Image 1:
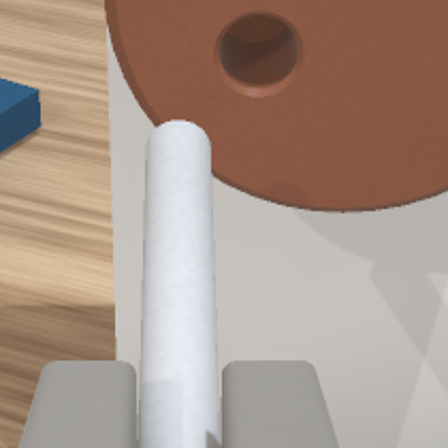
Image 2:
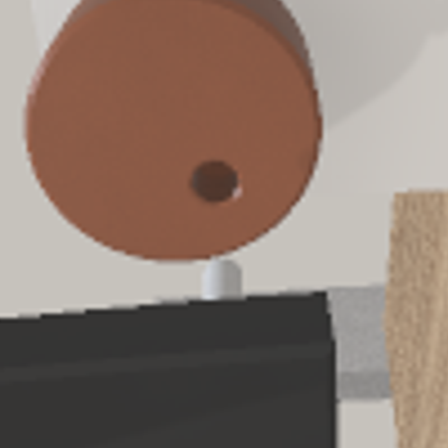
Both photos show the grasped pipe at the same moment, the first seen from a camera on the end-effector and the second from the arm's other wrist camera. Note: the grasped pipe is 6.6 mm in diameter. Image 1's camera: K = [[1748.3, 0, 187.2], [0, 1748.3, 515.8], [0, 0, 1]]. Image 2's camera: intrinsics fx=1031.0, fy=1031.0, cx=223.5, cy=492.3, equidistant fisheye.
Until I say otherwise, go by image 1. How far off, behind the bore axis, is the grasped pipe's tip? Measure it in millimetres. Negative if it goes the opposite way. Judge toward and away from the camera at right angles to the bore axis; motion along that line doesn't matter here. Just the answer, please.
1

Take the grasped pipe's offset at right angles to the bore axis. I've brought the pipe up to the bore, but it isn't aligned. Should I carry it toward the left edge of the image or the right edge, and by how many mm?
The right edge, 9 mm

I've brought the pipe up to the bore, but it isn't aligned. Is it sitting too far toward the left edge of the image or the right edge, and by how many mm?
The left edge, 9 mm

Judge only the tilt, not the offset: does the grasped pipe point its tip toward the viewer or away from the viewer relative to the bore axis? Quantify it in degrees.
1° toward
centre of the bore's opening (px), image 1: (258, 54)
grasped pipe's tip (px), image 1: (178, 149)
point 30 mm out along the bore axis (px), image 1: (269, 187)
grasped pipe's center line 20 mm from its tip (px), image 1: (178, 254)
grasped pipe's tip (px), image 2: (223, 275)
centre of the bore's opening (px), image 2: (215, 183)
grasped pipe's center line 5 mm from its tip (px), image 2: (223, 289)
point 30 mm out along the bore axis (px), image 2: (211, 256)
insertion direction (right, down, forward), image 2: [0.01, -0.65, 0.76]
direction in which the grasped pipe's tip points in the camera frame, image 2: [-0.01, -0.65, 0.76]
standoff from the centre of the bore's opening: 20 mm
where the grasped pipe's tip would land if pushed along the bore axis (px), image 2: (224, 225)
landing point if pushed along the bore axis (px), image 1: (178, 63)
